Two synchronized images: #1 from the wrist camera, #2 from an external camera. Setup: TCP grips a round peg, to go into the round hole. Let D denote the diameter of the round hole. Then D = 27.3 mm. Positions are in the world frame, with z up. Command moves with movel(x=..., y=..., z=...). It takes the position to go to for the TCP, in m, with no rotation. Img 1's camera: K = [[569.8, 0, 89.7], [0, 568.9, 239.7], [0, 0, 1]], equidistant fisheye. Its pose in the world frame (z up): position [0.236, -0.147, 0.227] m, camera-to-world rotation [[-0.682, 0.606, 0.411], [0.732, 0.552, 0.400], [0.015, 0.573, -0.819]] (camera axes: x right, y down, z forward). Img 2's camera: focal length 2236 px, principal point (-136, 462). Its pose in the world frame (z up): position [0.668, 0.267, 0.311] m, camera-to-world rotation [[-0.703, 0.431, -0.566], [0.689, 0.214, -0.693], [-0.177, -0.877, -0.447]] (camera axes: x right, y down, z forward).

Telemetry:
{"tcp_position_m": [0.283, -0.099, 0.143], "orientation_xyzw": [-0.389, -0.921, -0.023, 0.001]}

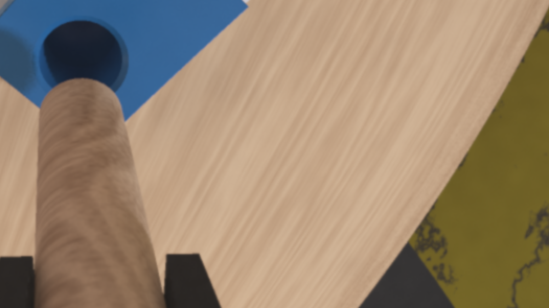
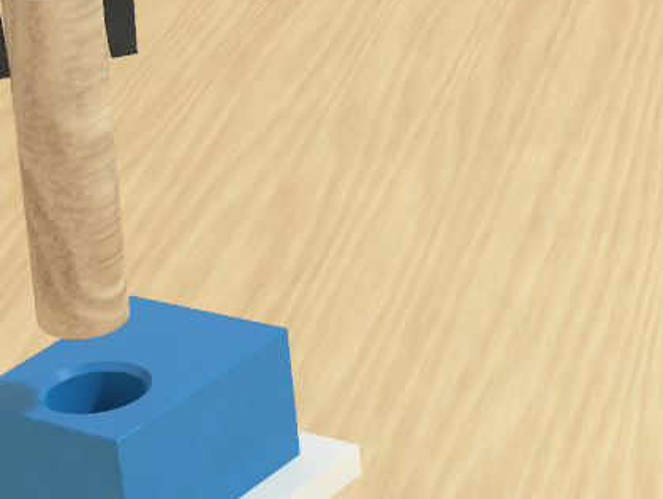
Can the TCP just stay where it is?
movel(x=0.283, y=-0.099, z=0.143)
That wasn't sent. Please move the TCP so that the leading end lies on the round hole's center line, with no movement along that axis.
movel(x=0.276, y=-0.105, z=0.143)
